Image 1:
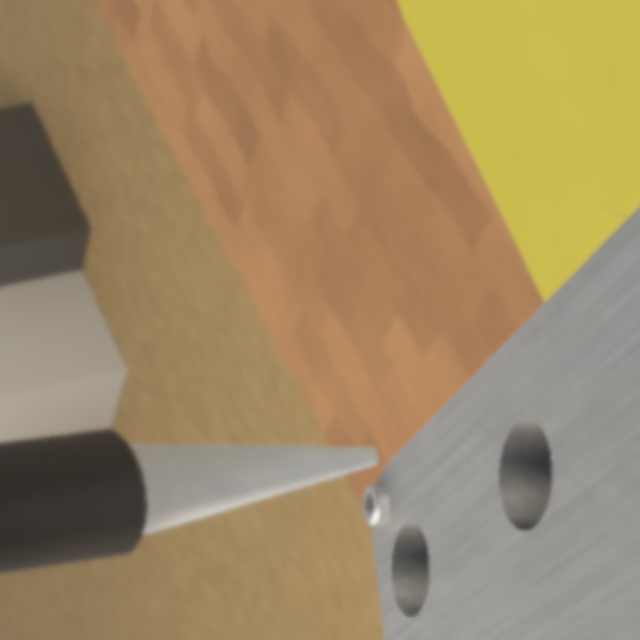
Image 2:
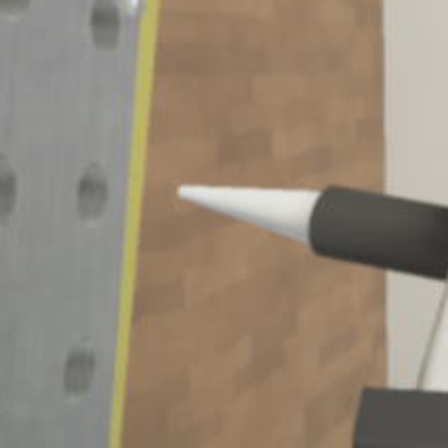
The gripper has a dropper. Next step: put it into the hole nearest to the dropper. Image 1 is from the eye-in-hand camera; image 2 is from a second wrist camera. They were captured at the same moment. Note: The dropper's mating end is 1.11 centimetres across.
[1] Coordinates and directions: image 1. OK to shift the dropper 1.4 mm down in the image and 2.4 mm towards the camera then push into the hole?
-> No. Tilt the dropper's back end 10° up in the image and 12° away from the camera, pivoting on its tip. Then make that move, and guide it straight in.
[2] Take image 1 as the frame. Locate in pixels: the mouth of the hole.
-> (524, 474)
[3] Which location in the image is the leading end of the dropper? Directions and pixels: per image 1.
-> (372, 455)
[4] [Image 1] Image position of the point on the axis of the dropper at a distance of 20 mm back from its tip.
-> (222, 476)
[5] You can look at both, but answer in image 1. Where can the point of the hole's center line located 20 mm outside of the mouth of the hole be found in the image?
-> (359, 466)
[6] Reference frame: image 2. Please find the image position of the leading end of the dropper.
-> (181, 191)
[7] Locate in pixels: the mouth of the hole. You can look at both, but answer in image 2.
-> (93, 195)
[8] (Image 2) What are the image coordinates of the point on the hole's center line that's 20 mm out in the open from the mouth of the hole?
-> (189, 200)
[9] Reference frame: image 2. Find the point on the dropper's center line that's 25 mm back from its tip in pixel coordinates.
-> (288, 212)
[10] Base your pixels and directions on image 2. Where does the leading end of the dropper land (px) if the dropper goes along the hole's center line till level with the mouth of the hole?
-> (98, 187)
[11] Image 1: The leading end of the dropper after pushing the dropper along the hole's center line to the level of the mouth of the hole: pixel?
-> (515, 463)
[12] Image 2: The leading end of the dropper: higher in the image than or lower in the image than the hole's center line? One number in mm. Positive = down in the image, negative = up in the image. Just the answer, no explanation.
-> -1.7
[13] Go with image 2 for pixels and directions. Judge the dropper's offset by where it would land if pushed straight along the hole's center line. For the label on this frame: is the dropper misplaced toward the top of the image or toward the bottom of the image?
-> Top
